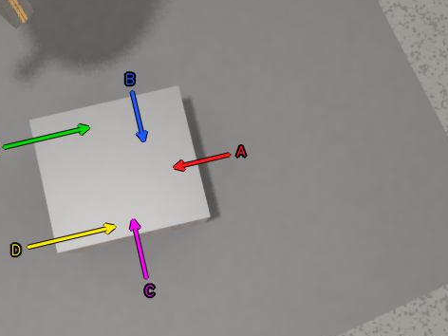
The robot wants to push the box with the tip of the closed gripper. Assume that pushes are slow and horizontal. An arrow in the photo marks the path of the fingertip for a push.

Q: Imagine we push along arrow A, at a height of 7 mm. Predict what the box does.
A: It slides along with almost no turn.
